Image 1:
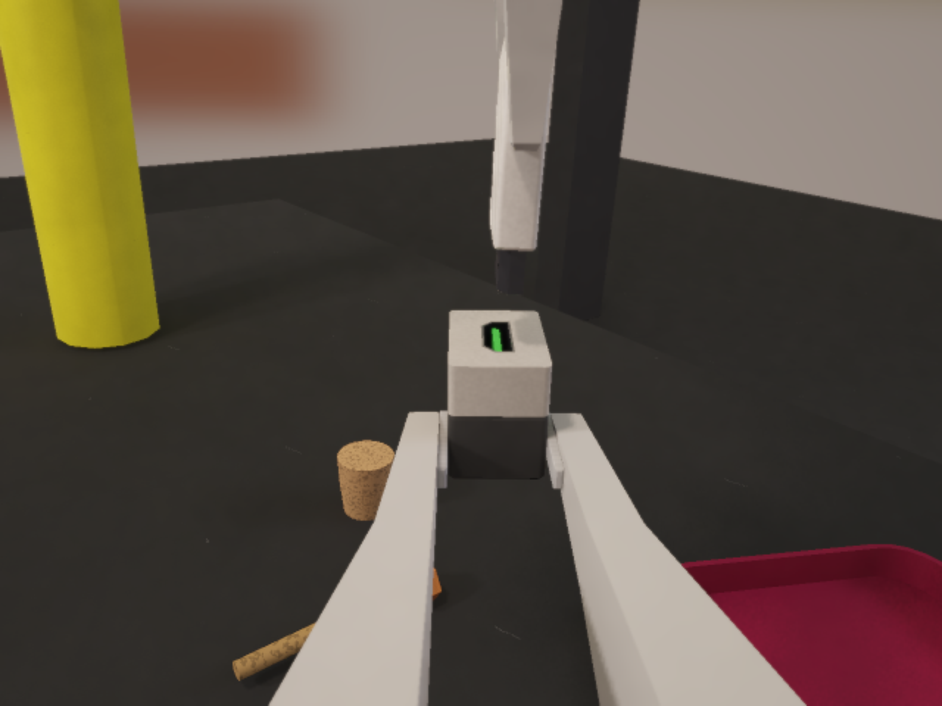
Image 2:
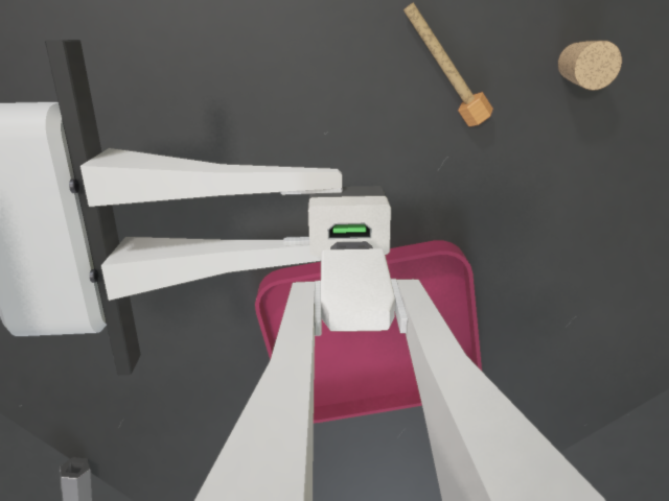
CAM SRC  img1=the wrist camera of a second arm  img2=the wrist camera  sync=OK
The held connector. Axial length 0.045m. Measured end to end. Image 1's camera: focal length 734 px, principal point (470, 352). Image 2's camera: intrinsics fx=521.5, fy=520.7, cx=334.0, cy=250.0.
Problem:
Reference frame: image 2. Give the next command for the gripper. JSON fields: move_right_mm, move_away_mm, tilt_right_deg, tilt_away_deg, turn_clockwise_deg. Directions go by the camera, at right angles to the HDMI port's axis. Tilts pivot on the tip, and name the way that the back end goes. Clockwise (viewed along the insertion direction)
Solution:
{"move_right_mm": 0.2, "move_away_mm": -1.7, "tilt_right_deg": 1, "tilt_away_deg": -2, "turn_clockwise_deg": 0}
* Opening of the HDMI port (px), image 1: (496, 336)
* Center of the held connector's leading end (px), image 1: (507, 282)
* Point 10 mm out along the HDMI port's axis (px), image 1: (498, 287)
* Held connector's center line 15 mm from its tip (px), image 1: (513, 203)
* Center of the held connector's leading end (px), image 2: (351, 247)
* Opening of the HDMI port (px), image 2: (349, 230)
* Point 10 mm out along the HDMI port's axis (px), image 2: (351, 241)
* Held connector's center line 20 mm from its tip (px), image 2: (354, 275)
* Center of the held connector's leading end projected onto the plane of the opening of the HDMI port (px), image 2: (349, 235)
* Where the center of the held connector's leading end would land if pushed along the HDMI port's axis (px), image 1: (505, 336)
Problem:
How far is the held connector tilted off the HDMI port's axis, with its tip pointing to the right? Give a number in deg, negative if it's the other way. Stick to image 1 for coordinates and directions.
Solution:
-2
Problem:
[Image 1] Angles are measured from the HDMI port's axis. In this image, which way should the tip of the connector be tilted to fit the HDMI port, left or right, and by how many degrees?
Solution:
Right, 2 degrees
